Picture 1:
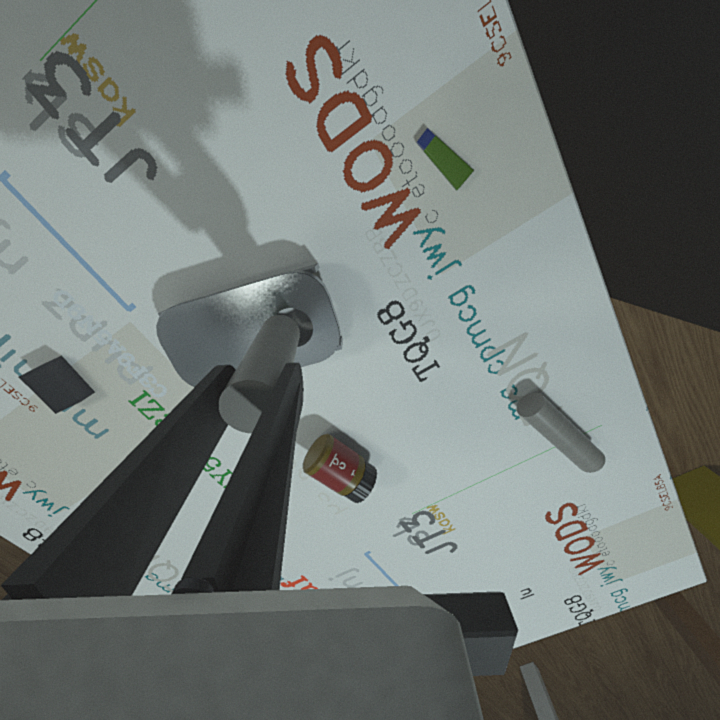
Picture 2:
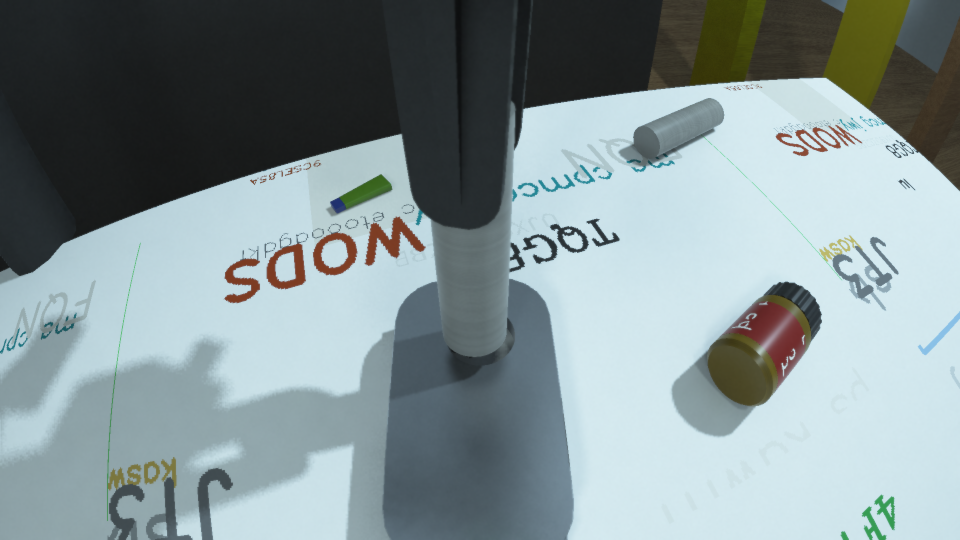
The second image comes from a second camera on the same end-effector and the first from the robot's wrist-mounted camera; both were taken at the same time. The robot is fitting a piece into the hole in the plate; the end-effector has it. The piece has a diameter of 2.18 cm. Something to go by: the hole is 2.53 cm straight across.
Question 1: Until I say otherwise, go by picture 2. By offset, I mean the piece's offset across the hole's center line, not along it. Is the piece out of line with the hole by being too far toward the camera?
Yes
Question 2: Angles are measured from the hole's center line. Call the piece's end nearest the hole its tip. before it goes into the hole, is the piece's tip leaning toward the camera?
yes
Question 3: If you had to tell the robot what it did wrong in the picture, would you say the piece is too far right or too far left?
I'd say it's too far left.
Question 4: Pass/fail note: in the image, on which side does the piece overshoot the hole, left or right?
Left
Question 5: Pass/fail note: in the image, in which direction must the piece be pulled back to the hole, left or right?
Right
